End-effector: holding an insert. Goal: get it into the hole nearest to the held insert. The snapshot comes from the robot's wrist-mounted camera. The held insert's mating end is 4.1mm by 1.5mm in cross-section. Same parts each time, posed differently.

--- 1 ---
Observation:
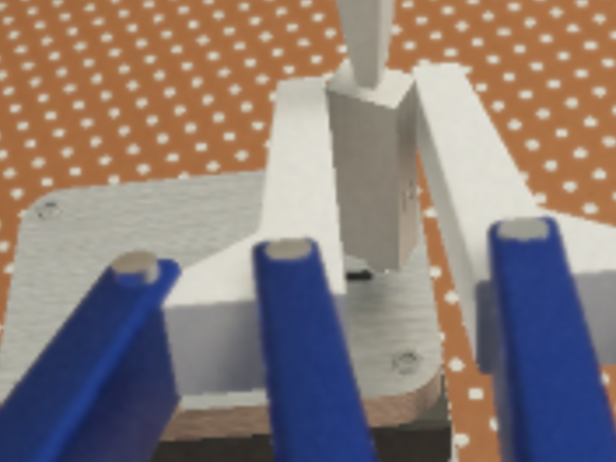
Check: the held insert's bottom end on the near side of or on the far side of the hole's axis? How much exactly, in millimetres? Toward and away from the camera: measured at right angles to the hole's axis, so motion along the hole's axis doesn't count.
1 mm to the near side
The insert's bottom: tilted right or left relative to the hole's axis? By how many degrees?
0.0°
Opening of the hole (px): (358, 276)
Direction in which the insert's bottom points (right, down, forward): [0.14, 0.65, 0.74]

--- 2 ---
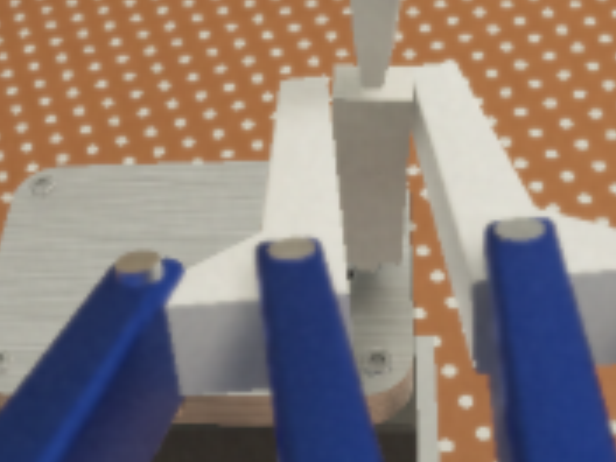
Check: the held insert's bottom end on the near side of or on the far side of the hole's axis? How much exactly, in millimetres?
0 mm
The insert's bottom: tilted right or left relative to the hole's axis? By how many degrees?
2.6° left
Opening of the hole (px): (339, 274)
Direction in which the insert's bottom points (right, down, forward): [0.08, 0.66, 0.75]

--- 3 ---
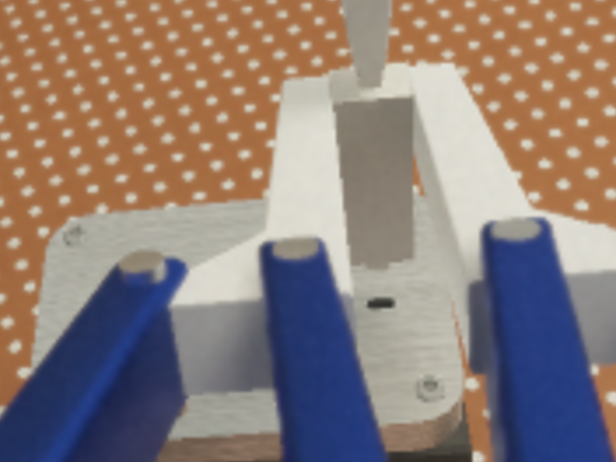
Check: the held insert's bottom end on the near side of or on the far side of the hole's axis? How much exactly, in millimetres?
0 mm
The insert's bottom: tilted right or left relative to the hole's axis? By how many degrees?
0.0°
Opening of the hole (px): (380, 303)
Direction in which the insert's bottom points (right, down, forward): [0.14, 0.65, 0.74]

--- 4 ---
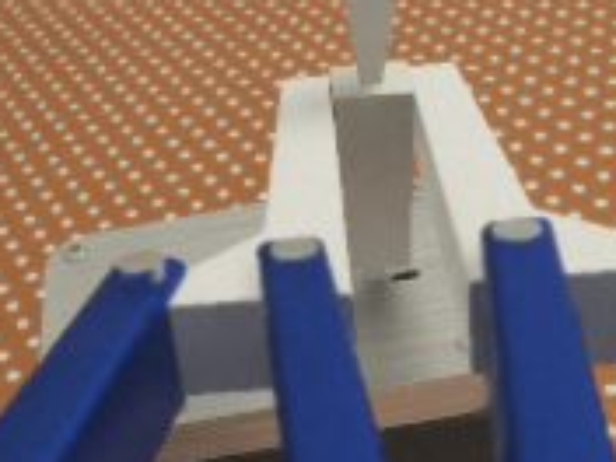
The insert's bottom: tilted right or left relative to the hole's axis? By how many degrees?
2.8° left
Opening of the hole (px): (404, 275)
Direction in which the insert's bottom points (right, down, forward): [0.12, 0.70, 0.71]

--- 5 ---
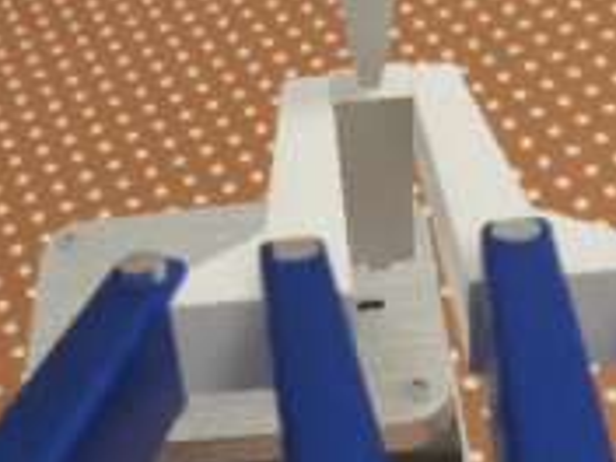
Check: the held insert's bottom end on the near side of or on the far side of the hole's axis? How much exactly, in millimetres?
1 mm to the near side
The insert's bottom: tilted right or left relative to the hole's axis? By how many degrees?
1.4° left
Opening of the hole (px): (370, 304)
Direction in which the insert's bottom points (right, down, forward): [0.14, 0.65, 0.74]

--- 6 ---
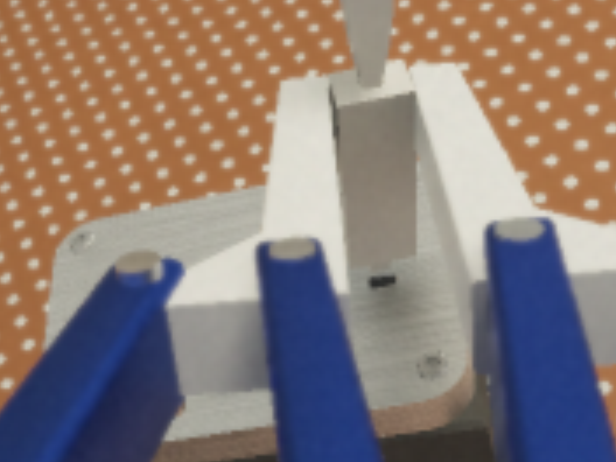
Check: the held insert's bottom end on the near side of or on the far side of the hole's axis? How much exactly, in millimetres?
1 mm to the far side
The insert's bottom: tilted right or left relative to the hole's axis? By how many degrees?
9.2° left
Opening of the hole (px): (382, 281)
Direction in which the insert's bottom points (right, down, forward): [0.14, 0.65, 0.74]

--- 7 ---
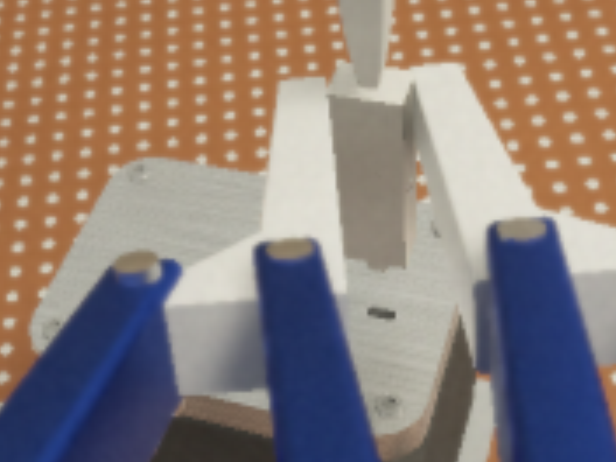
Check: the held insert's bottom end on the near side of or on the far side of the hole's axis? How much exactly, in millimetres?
0 mm
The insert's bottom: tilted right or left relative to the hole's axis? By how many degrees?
0.1° left
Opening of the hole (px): (381, 312)
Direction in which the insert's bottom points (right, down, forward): [0.14, 0.65, 0.74]

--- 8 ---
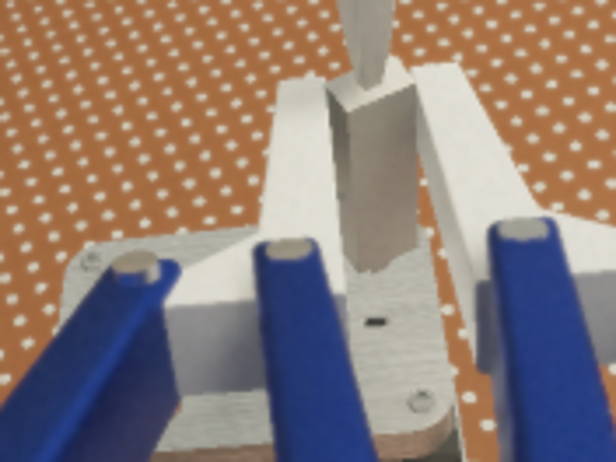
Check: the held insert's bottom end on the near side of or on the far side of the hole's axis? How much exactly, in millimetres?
6 mm to the near side
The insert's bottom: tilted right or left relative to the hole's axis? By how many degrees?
1.1° left
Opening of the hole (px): (375, 321)
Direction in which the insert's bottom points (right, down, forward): [0.14, 0.65, 0.74]
